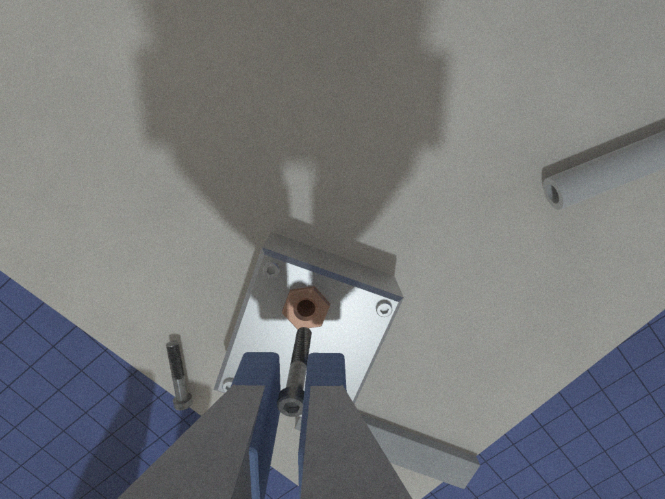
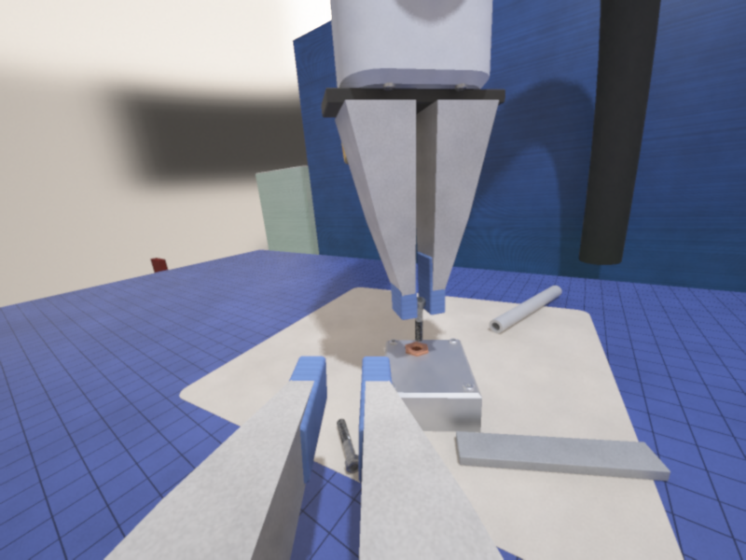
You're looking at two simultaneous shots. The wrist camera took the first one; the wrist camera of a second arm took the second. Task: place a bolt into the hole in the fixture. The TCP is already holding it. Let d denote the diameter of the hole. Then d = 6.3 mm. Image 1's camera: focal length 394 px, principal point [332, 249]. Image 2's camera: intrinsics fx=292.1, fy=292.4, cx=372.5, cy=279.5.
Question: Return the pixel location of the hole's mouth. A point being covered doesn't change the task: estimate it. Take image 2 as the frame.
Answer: [416, 347]
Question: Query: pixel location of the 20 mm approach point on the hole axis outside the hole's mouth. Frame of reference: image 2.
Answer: [415, 319]
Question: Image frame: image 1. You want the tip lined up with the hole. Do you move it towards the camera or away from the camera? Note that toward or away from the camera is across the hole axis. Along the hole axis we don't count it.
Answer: towards
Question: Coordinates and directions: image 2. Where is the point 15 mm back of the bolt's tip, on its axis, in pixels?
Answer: [418, 320]
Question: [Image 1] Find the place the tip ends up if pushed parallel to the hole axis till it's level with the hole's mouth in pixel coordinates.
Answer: [305, 321]
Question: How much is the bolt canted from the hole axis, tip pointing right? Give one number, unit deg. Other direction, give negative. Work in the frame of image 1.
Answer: 1.4
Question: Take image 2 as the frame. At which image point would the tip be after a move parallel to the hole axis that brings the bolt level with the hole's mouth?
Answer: [419, 350]
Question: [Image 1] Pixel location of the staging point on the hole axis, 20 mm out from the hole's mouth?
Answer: [301, 339]
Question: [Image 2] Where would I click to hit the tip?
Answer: [418, 339]
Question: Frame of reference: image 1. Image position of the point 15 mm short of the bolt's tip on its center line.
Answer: [298, 366]
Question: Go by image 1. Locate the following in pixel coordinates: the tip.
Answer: [304, 332]
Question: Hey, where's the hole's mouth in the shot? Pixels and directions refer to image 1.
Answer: [305, 309]
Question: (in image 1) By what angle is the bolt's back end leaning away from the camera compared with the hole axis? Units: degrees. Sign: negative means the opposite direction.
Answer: 11.2
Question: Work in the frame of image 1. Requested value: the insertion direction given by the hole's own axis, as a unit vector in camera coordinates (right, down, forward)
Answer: [0.00, -0.28, 0.96]
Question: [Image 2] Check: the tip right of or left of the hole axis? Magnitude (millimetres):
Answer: right, 1.6 mm
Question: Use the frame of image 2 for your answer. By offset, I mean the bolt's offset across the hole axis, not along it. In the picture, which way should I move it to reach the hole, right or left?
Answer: left
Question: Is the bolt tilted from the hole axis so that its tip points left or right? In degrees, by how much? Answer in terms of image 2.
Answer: left, 1.5 degrees
